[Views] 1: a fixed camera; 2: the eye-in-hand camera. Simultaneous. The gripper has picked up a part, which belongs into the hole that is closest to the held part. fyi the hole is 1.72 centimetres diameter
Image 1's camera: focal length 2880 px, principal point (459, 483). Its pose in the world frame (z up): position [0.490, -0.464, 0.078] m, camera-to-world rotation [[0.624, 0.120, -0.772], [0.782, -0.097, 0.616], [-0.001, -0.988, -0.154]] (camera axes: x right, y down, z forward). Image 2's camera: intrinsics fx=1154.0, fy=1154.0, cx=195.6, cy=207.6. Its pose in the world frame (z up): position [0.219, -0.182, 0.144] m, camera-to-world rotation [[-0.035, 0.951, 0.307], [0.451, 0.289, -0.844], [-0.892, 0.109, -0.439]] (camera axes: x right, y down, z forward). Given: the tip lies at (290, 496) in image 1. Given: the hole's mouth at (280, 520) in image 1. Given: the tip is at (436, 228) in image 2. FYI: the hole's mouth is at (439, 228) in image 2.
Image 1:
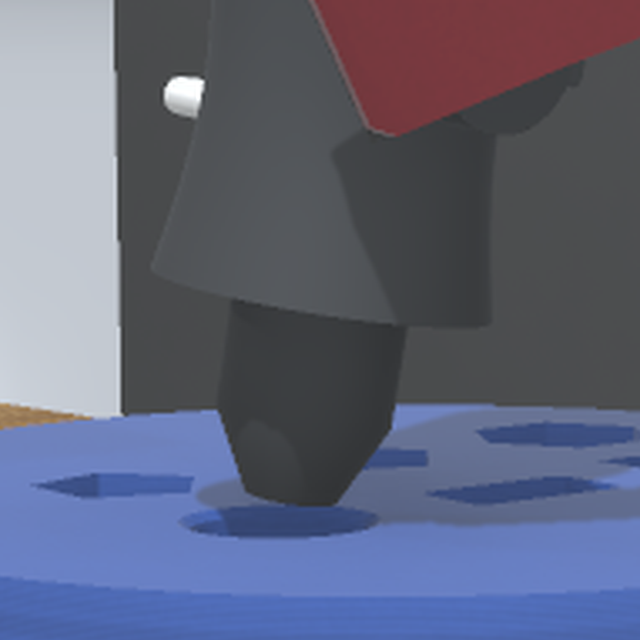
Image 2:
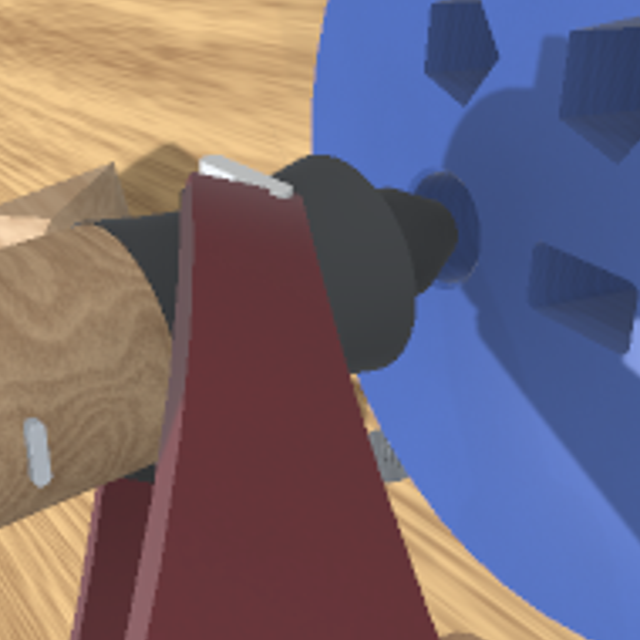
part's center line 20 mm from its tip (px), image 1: (323, 285)
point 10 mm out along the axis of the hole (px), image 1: (279, 414)
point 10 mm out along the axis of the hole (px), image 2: (385, 236)
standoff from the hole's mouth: 2 mm
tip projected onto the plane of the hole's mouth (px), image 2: (447, 226)
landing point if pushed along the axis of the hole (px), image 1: (290, 517)

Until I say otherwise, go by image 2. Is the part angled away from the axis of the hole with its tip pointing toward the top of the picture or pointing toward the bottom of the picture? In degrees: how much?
9° up

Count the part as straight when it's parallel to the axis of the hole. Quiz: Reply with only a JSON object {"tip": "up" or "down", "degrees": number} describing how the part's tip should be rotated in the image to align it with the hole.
{"tip": "down", "degrees": 9}

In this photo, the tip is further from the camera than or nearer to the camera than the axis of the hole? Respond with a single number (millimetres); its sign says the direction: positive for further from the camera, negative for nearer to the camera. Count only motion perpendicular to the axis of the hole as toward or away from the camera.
-2

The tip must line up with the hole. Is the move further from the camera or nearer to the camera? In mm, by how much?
2 mm further

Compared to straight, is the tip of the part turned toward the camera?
No

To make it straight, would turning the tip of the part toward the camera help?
Yes
